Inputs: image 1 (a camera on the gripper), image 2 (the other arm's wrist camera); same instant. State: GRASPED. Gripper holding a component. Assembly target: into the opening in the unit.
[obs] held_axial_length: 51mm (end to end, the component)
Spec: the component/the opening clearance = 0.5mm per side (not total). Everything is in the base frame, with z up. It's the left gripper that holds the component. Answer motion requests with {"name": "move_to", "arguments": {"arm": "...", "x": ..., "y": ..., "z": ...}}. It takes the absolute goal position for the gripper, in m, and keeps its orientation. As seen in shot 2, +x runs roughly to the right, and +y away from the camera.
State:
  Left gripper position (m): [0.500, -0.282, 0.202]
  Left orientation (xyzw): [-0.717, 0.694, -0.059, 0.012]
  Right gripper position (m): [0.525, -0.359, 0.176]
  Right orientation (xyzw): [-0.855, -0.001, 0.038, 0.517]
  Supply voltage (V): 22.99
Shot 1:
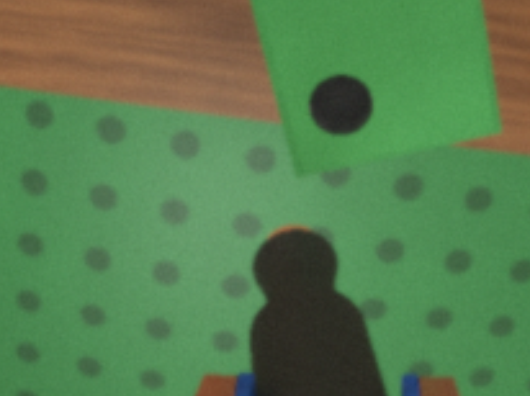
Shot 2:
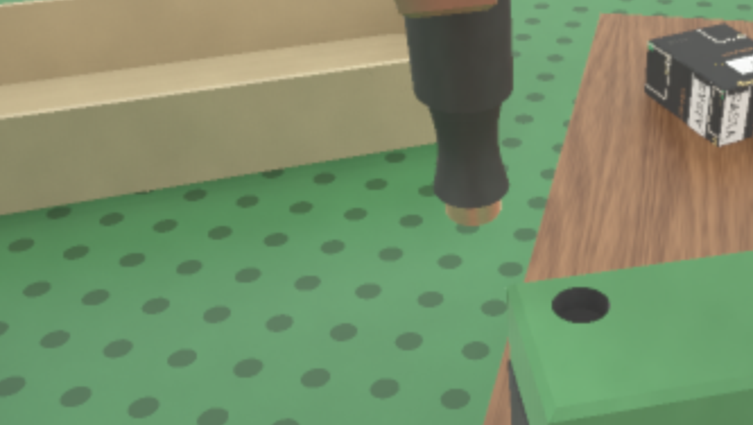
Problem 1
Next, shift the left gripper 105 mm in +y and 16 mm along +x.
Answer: {"name": "move_to", "arguments": {"arm": "left", "x": 0.516, "y": -0.177, "z": 0.202}}
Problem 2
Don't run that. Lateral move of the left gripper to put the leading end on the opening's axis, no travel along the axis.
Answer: {"name": "move_to", "arguments": {"arm": "left", "x": 0.519, "y": -0.290, "z": 0.202}}
